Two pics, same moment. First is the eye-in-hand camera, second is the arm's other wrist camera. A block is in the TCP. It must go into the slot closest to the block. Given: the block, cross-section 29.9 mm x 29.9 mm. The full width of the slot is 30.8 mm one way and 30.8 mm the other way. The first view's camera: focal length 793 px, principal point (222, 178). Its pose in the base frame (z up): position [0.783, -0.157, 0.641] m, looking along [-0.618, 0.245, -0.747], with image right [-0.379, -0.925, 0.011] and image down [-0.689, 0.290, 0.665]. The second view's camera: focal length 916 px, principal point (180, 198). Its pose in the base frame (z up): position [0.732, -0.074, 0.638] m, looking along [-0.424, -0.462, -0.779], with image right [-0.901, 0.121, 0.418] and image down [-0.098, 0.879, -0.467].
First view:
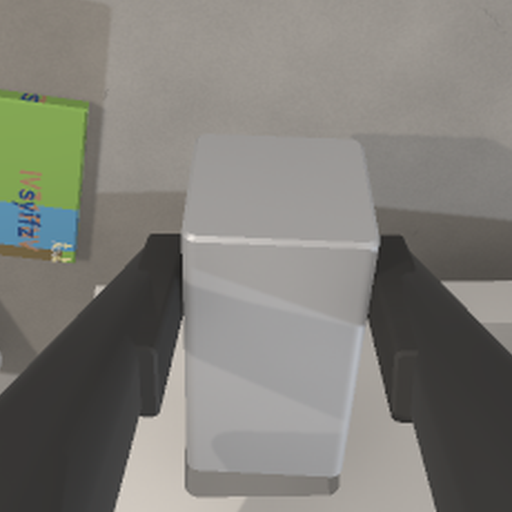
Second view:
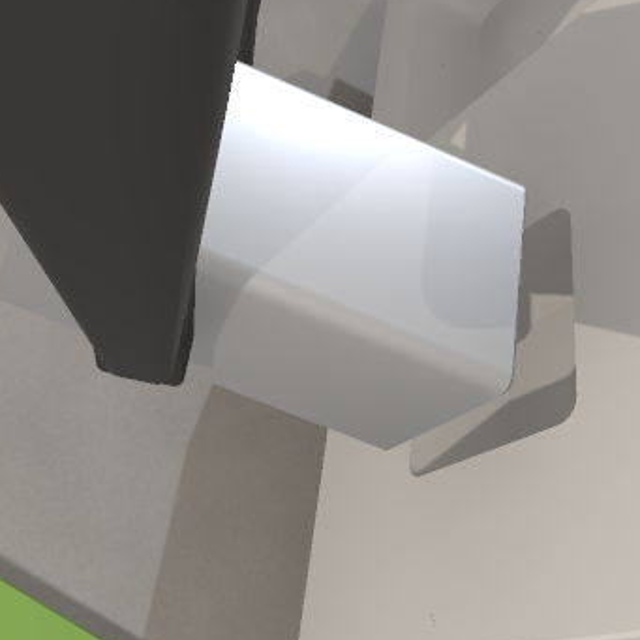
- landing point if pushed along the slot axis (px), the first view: (263, 425)
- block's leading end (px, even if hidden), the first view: (264, 411)

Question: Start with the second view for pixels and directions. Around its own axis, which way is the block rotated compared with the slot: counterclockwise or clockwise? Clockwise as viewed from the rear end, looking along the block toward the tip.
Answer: clockwise

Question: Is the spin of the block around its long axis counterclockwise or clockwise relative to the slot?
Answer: clockwise
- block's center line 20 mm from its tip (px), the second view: (319, 267)
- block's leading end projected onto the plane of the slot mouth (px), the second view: (486, 338)
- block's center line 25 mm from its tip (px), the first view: (270, 325)
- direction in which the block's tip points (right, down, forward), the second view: [0.92, 0.38, 0.12]
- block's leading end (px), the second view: (454, 323)
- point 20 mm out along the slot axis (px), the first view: (261, 369)
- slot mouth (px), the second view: (486, 344)

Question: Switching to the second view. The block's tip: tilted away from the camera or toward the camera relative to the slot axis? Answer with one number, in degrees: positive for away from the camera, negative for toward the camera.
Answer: -6
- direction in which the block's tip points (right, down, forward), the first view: [-0.01, 0.82, 0.58]

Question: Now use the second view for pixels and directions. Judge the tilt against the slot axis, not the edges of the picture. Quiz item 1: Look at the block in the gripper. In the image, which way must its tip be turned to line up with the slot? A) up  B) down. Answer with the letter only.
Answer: B

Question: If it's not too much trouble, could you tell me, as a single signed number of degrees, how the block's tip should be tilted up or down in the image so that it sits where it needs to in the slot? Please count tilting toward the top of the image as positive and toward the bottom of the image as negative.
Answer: -3°
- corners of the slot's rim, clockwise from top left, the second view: (422, 292), (570, 200), (577, 418), (407, 481)
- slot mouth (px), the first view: (259, 425)
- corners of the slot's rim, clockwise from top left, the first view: (187, 364), (324, 363), (341, 495), (184, 497)
